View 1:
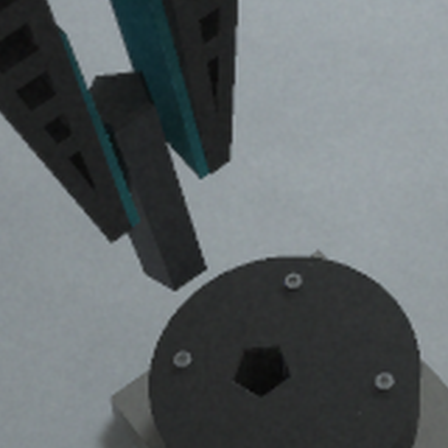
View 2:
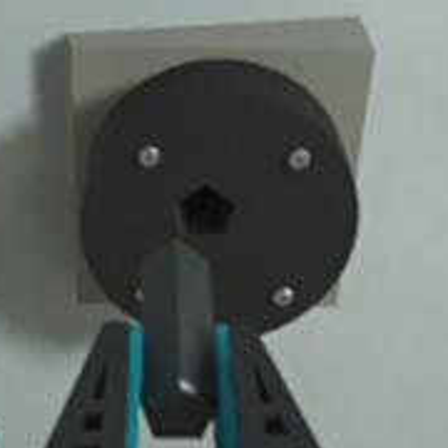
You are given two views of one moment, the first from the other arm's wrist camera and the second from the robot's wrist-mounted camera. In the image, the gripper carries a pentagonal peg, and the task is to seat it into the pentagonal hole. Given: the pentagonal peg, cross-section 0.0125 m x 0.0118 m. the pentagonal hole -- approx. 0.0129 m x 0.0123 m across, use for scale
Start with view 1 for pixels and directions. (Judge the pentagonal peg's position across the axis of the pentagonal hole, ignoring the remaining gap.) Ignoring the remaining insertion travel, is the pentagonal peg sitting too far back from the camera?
Yes.
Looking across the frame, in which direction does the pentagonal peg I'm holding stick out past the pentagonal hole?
To the left.
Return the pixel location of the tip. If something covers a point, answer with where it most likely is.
(177,265)
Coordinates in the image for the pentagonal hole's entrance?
(260,370)
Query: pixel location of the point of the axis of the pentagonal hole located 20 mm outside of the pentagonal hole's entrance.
(247,324)
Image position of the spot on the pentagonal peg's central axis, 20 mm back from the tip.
(153,200)
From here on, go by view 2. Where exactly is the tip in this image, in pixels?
(174,267)
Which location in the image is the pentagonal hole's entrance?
(204,213)
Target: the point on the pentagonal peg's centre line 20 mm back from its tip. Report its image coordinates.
(176,326)
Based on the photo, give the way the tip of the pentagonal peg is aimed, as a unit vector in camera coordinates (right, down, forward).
[0.02, -0.60, 0.80]
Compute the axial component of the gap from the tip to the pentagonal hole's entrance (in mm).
39.0
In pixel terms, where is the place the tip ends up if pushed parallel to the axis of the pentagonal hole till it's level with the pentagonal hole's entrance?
(172,176)
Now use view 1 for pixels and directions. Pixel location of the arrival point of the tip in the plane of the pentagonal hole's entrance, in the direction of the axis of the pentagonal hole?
(212,362)
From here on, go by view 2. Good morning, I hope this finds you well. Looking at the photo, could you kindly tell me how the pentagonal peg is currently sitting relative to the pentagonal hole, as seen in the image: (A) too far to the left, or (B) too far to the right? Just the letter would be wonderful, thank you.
A
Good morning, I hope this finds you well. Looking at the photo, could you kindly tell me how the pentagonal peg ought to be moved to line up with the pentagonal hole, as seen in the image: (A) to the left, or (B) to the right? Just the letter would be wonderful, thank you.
B
